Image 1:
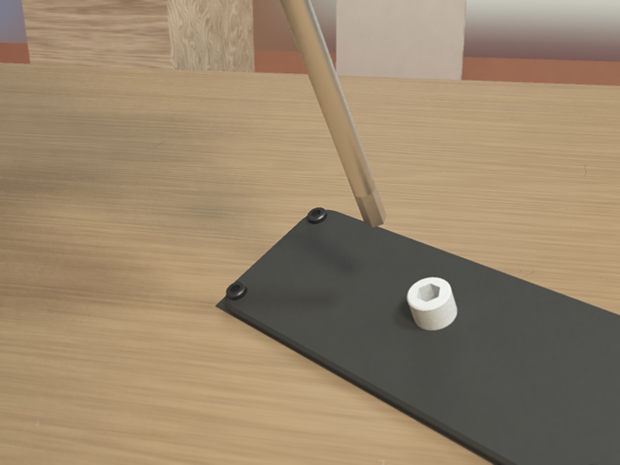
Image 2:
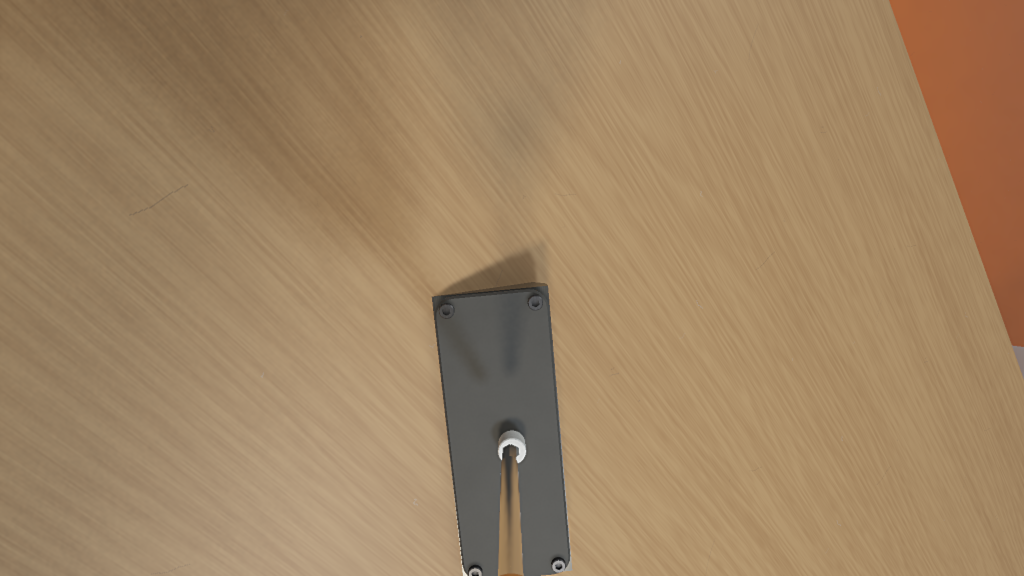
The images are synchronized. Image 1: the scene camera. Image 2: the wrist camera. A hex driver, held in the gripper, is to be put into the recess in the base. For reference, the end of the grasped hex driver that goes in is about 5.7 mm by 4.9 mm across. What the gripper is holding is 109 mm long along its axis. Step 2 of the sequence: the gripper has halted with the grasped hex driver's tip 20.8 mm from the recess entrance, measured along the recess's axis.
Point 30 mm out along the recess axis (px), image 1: (398, 201)
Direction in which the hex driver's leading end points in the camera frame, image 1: [0.32, 0.73, 0.60]
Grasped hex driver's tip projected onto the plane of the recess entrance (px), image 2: (509, 428)
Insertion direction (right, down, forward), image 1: [0.32, 0.73, 0.61]
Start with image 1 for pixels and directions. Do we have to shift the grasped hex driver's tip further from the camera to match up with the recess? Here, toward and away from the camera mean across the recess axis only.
No
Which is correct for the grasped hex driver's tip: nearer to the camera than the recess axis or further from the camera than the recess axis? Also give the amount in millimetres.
7.7 mm further
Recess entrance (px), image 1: (428, 292)
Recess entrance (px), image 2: (511, 451)
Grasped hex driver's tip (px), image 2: (509, 451)
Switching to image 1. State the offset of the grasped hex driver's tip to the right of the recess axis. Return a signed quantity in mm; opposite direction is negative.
-6.3
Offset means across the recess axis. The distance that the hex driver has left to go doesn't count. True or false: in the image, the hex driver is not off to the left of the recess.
False
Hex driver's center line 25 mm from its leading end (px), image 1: (345, 137)
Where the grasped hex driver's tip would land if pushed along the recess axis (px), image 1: (397, 280)
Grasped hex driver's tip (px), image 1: (376, 221)
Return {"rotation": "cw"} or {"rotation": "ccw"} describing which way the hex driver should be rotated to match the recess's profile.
{"rotation": "ccw"}
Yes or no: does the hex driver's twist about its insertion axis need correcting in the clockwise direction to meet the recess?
No
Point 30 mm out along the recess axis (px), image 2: (512, 491)
